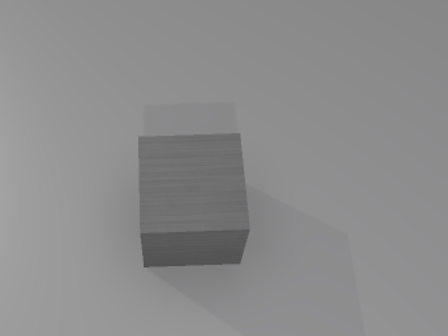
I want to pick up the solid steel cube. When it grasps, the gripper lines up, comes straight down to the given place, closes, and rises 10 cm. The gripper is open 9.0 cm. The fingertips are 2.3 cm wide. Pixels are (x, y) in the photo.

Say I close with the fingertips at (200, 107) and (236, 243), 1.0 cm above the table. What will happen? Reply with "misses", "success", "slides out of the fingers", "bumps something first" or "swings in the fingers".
bumps something first
